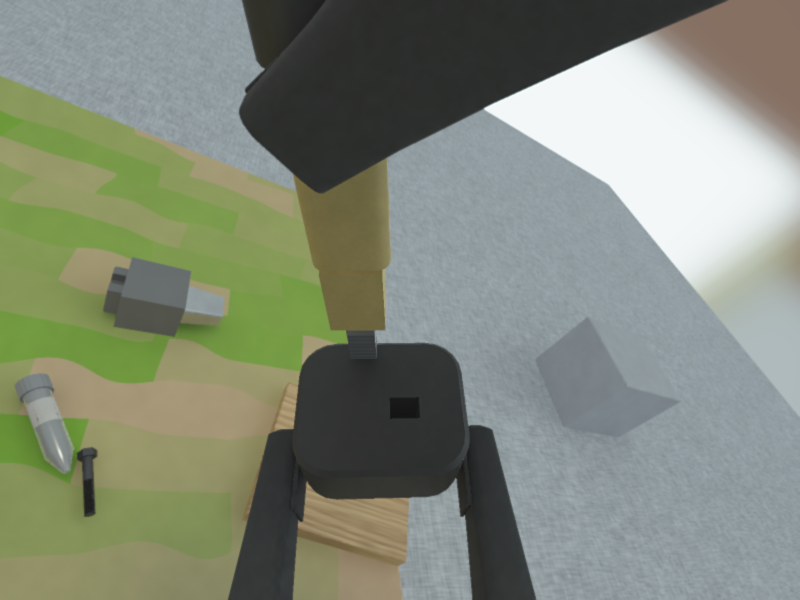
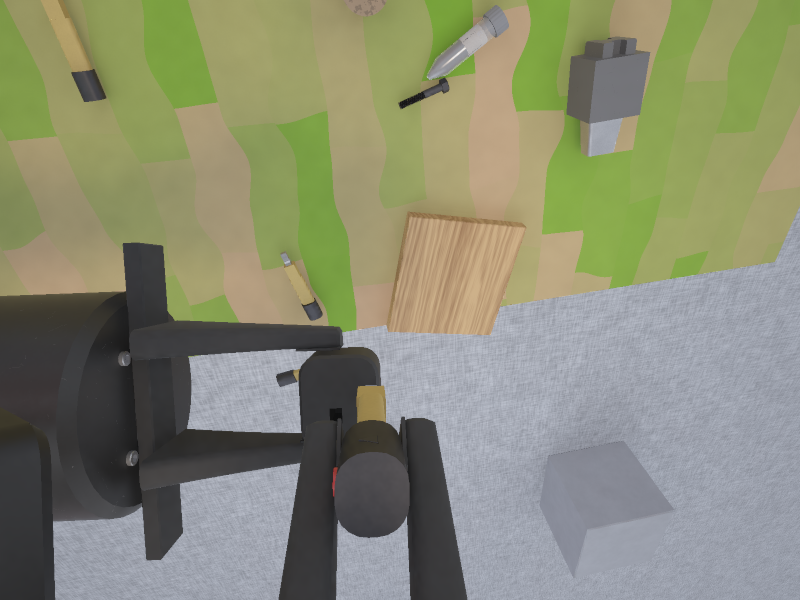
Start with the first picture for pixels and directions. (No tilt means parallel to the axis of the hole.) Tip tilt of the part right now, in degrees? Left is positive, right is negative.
-2.2°

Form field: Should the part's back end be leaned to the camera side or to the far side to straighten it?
The back end should be leaned 3.2° to the camera side.

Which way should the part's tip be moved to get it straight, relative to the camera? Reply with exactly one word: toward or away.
away

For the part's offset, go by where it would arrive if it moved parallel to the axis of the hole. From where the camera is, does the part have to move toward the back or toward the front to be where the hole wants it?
front

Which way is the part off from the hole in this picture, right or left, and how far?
Left, 7.8 mm
